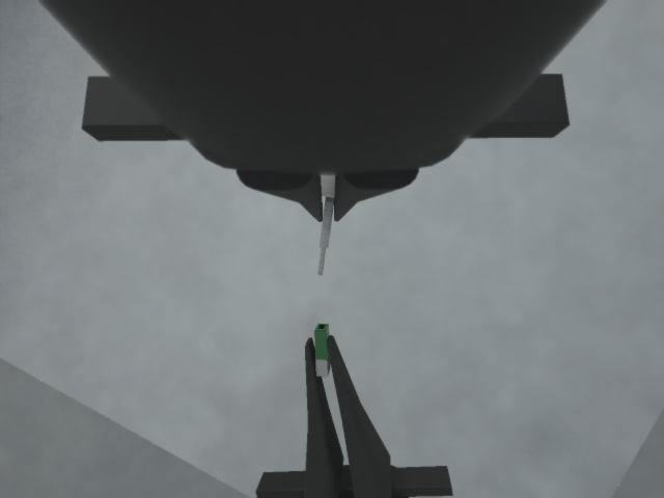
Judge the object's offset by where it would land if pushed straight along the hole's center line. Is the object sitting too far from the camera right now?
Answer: Yes

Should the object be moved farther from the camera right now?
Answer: No

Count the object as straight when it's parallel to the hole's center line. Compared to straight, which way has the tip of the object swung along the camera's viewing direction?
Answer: Away from the camera

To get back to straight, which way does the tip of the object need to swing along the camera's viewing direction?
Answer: Toward the camera

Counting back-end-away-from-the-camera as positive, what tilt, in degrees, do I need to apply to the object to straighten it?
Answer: 2 degrees

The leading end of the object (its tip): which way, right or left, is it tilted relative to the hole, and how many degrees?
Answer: Left, 9°

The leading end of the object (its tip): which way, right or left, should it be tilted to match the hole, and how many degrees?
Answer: Right, 9°

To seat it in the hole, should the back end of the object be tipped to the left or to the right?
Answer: left
